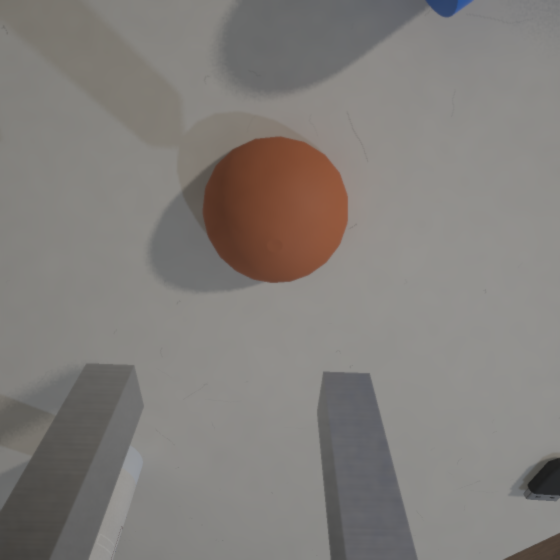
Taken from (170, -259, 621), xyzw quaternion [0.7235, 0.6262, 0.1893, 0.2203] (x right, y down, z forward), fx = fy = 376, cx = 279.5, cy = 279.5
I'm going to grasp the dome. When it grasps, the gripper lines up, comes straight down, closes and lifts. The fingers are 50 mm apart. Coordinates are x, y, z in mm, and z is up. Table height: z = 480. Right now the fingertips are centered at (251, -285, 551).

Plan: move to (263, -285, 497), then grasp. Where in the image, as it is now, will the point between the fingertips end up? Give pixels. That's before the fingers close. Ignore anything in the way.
(251, 306)

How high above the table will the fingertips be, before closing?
17 mm

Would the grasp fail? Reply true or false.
true

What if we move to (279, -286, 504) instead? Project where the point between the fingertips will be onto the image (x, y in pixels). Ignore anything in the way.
(255, 344)

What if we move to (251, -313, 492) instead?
(178, 281)

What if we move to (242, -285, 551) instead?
(221, 367)

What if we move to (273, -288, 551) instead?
(237, 437)
